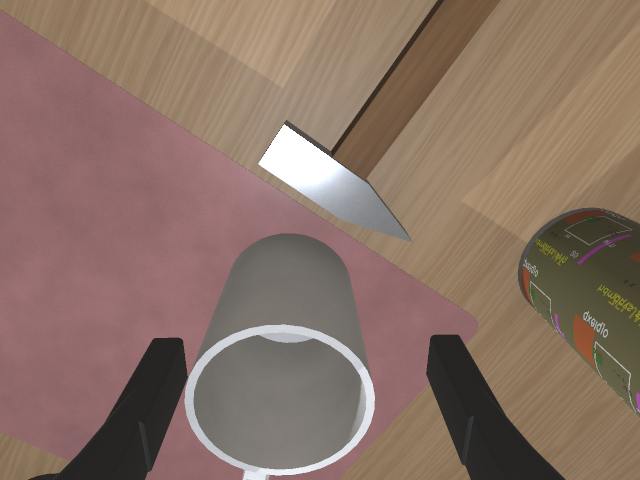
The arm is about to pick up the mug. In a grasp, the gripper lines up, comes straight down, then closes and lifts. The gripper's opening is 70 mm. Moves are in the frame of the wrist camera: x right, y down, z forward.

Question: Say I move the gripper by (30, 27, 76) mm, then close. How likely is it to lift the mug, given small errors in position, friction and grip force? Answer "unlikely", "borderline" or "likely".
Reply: likely

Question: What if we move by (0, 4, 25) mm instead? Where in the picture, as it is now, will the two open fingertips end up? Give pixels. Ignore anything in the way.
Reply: (208, 350) and (409, 347)

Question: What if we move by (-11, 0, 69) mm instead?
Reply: (209, 315) and (364, 314)

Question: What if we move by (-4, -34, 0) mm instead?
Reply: (172, 239) and (414, 238)
